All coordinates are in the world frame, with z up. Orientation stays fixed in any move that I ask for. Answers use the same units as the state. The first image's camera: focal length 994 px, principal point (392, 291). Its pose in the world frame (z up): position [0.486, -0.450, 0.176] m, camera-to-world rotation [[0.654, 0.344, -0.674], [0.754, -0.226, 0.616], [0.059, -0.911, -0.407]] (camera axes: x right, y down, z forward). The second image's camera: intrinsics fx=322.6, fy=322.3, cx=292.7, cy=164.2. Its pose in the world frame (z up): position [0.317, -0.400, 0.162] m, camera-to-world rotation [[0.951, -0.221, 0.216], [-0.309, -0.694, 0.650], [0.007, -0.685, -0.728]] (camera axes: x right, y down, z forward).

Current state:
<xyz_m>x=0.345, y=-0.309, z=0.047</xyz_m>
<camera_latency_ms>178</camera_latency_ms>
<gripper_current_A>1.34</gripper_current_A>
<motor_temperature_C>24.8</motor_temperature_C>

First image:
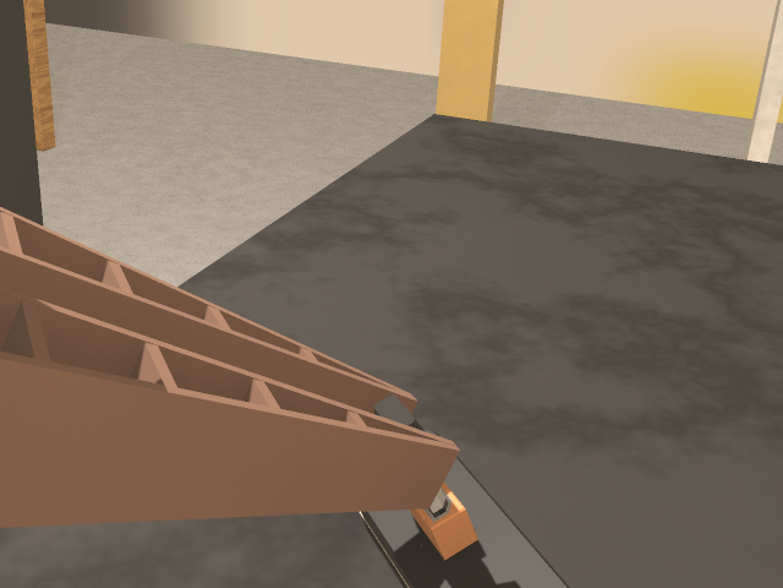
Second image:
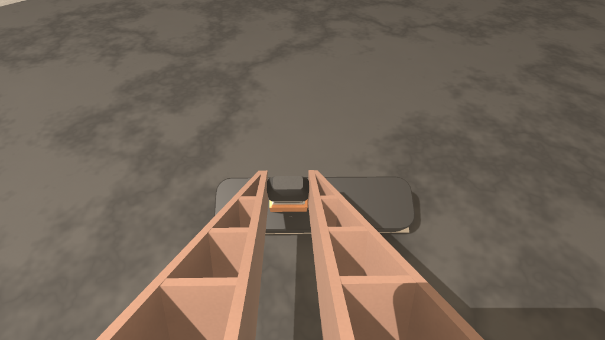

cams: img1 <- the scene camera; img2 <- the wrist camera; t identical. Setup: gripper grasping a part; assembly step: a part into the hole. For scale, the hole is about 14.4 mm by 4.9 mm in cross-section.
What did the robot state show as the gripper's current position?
x=0.345, y=-0.309, z=0.047

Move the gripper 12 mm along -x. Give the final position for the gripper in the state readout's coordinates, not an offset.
x=0.333, y=-0.309, z=0.047

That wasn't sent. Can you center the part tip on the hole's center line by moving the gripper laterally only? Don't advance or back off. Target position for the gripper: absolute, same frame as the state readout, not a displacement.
x=0.345, y=-0.309, z=0.047

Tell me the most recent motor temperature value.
24.8 C
